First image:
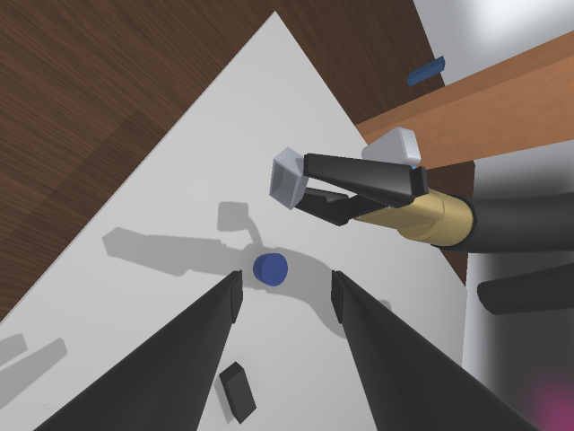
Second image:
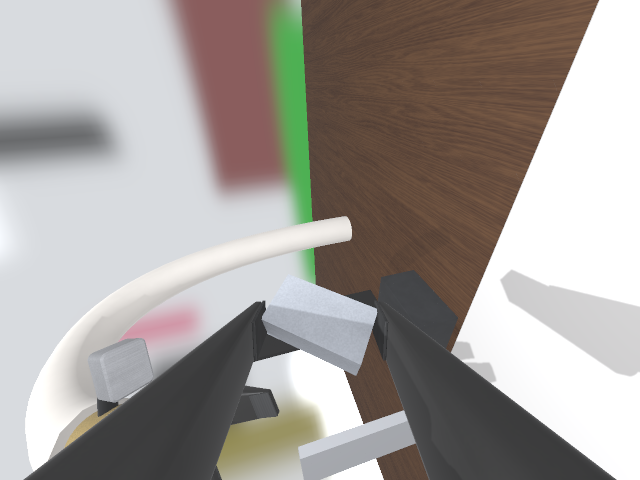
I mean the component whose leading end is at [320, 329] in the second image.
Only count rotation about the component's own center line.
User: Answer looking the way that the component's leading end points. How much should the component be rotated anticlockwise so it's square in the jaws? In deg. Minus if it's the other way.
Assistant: 23.9

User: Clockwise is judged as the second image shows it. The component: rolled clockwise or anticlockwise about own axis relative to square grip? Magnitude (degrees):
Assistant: Clockwise, 23.9°

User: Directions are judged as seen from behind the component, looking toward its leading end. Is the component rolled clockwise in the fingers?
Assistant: Yes
